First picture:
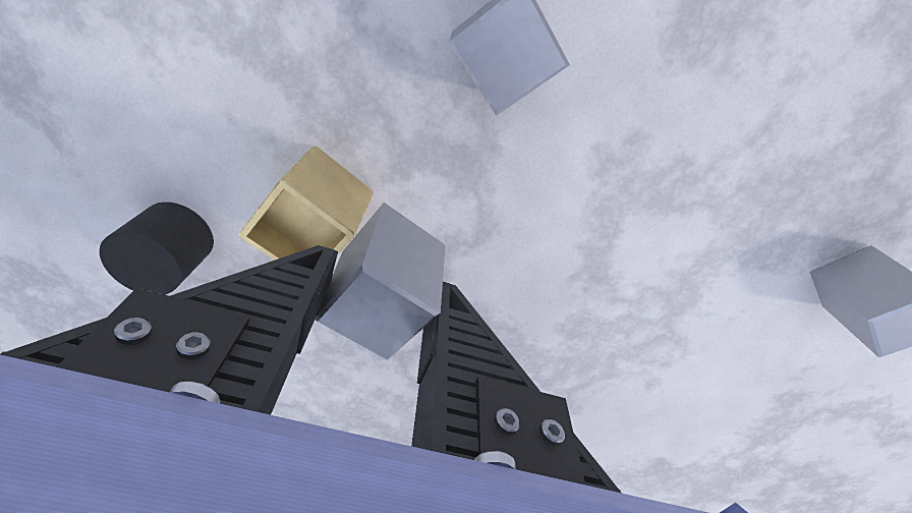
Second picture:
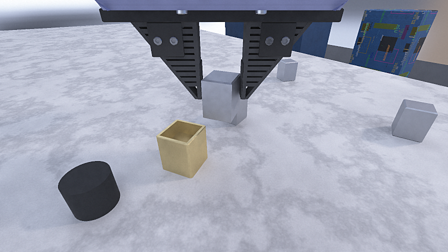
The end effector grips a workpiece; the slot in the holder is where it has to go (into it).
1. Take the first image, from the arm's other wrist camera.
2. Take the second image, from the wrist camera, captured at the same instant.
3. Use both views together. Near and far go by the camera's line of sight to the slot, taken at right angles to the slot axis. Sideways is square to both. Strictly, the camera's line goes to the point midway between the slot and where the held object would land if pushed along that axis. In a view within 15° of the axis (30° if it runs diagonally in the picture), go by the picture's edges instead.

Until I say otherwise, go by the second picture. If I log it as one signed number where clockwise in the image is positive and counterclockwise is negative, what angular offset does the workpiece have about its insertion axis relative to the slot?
-3°
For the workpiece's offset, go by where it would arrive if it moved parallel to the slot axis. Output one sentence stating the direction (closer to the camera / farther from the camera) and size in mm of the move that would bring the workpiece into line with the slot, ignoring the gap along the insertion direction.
Move it 7 mm closer to the camera.
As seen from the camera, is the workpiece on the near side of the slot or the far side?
far
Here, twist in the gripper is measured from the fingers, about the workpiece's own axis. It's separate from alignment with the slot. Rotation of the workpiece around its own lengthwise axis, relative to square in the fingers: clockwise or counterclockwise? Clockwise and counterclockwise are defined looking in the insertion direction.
Clockwise
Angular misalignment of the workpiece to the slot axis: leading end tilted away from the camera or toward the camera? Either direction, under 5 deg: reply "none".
none
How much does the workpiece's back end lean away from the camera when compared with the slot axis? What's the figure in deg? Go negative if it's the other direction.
-2
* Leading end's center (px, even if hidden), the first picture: (393, 246)
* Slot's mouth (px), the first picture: (296, 235)
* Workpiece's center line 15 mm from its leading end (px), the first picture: (384, 283)
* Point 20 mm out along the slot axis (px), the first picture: (266, 279)
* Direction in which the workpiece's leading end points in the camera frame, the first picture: [0.03, -0.56, 0.83]
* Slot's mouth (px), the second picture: (181, 130)
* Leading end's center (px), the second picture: (221, 114)
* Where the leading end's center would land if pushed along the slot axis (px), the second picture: (221, 122)
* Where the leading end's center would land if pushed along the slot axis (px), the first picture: (397, 234)
